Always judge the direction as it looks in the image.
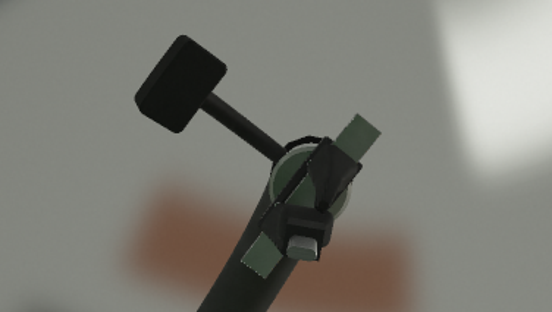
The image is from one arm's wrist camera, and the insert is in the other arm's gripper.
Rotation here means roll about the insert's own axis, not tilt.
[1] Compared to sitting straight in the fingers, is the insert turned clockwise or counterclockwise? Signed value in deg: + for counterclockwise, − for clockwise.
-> 28
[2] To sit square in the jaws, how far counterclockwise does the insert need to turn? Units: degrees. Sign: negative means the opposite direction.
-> -28
